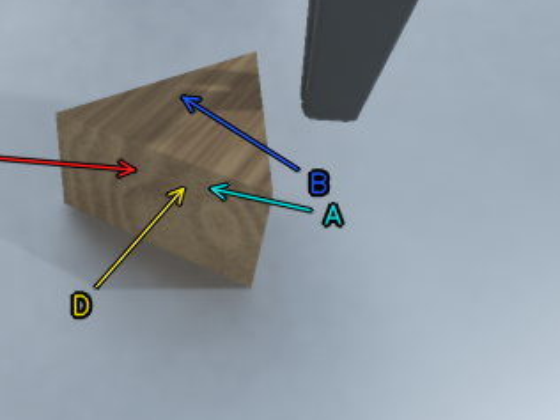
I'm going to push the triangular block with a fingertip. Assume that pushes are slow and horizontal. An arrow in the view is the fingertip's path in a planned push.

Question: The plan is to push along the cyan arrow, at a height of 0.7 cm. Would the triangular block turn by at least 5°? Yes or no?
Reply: No

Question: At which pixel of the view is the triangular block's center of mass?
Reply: [189, 158]

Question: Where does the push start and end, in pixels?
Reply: From [310, 210] to [211, 188]
